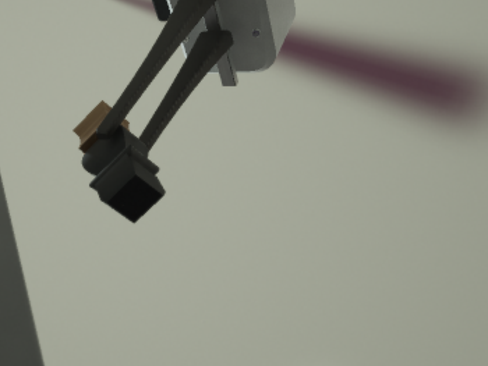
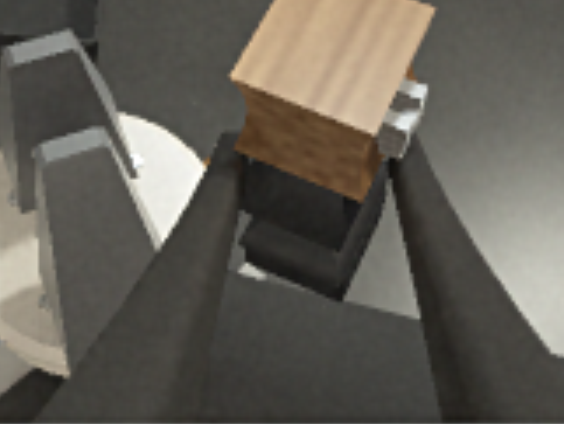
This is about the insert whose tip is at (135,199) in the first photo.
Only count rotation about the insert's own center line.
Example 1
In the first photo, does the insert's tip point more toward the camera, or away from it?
toward
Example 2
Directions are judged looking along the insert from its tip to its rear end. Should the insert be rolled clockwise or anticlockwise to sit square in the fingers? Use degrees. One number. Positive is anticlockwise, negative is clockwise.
-24
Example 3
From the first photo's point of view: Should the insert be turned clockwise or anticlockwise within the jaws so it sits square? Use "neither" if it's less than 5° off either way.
clockwise
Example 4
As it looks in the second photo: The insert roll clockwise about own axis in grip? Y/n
yes
